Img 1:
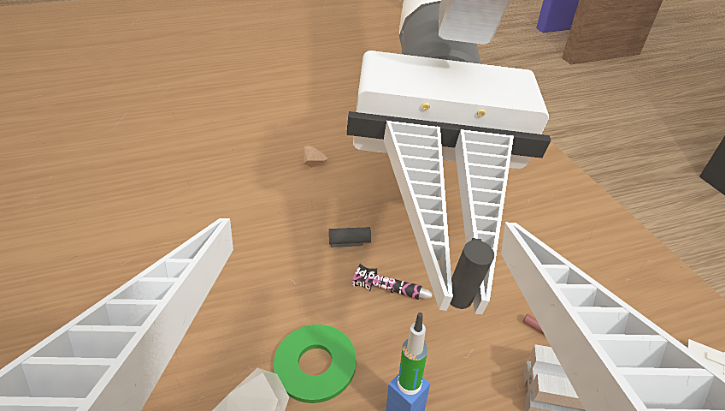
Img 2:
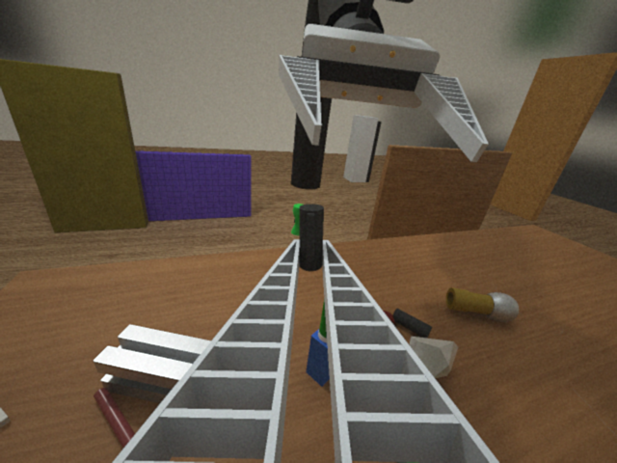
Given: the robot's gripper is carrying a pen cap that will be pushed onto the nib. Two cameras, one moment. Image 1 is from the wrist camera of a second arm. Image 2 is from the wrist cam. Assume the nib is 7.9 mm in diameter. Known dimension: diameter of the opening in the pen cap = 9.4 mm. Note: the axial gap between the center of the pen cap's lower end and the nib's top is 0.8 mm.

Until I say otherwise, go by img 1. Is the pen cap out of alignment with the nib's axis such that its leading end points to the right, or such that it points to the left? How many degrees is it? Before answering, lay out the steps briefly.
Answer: Leading end at (458, 297)
30 mm back along its center line: (476, 258)
If it were straight, that would be at (469, 253)
The difference has a component of 7.8 px to the right
At about 2.45 px/mm, that's 7.8 / 2.45 = 3.2 mm
Its top leans asin(3.2 / 30) = 6° that way, so its leading end points to the left
Final answer: 6° left
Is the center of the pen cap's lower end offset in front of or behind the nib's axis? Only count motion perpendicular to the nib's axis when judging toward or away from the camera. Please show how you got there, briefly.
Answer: Img 1: leading end at (458, 297), nib at (420, 314)
Img 2: leading end at (310, 265), nib at (341, 260)
Let g be the gap along the axis, d the offset away from img 1's camera, and s the offset to the right in img 1
s ≈ 15.6 mm
In img 1 it looks 11.0 mm out along the axis: 0.59 g + 0.81 d - 0.05 s = 11.0
In img 2 it looks -6.3 mm out along the axis: 0.85 g - 0.52 d + 0.02 s = -6.3
Solving: g = 0.8 mm, d = 14.0 mm
Final answer: behind
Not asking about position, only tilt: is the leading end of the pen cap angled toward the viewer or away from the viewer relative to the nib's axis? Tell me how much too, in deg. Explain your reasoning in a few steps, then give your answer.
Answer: Leading end at (458, 297)
30 mm back along its center line: (476, 258)
If it were straight, that would be at (469, 253)
The difference has a component of 2.9 px toward the viewer
At about 1.71 px/mm, that's 2.9 / 1.71 = 1.7 mm
Its top leans asin(1.7 / 30) = 3° that way, so its leading end points away from the viewer
Final answer: 3° away
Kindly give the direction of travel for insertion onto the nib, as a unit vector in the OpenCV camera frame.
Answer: [-0.01, 0.75, 0.66]
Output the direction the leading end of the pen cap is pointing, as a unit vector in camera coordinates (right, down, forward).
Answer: [-0.10, 0.69, 0.72]
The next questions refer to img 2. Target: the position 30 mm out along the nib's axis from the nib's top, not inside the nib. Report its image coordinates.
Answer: (349, 214)
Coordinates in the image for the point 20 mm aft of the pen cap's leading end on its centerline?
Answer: (311, 232)
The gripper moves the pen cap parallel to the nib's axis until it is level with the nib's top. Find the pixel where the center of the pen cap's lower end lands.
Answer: (310, 267)
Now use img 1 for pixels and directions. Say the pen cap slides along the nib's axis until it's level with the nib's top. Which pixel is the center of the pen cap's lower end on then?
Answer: (458, 298)
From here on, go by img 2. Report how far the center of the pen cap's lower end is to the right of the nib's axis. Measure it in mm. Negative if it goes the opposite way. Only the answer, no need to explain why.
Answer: -16.8
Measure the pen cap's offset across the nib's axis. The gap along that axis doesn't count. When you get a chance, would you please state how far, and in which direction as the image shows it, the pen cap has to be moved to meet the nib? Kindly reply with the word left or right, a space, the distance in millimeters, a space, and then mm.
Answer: right 16.8 mm
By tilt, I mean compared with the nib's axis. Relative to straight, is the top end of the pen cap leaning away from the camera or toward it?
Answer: It leans 4 degrees away from the camera.
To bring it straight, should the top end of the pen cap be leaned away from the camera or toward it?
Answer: Lean it 4 degrees toward the camera.
